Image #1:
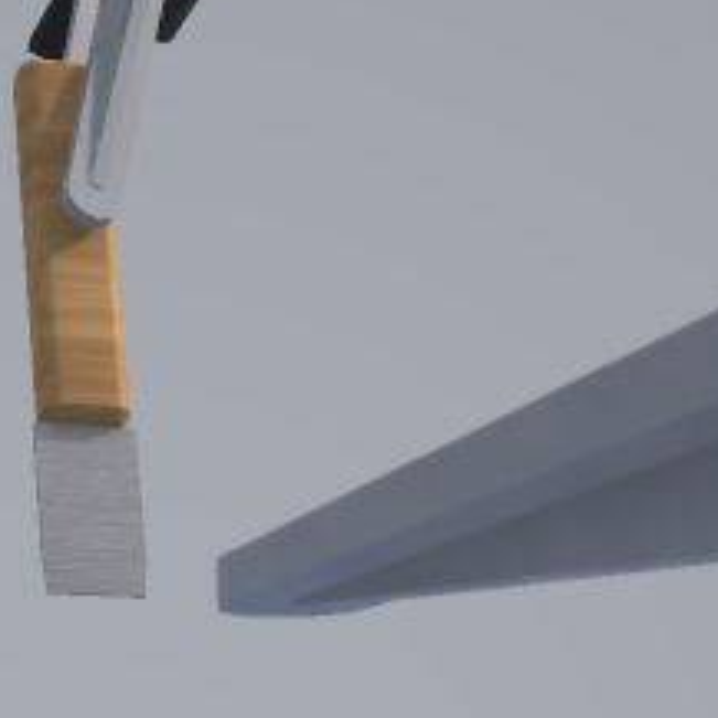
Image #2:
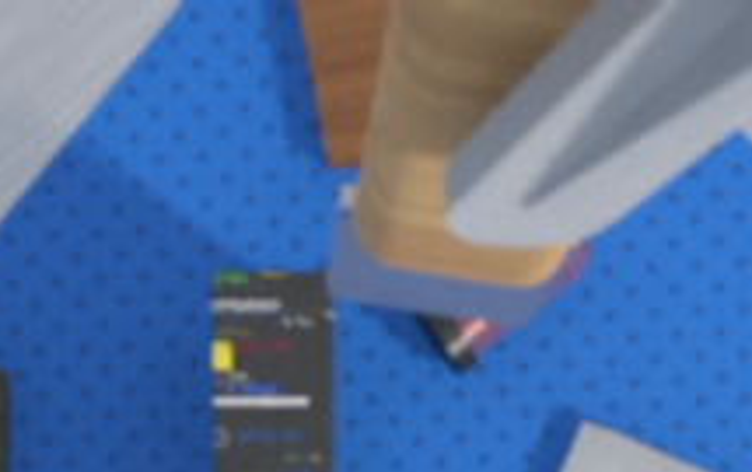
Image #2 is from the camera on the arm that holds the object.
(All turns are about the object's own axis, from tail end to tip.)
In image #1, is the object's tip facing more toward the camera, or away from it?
toward

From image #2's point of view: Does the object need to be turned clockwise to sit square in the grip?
no

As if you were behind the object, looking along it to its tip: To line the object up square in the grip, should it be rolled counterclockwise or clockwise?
counterclockwise

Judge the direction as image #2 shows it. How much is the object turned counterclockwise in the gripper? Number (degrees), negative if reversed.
-10
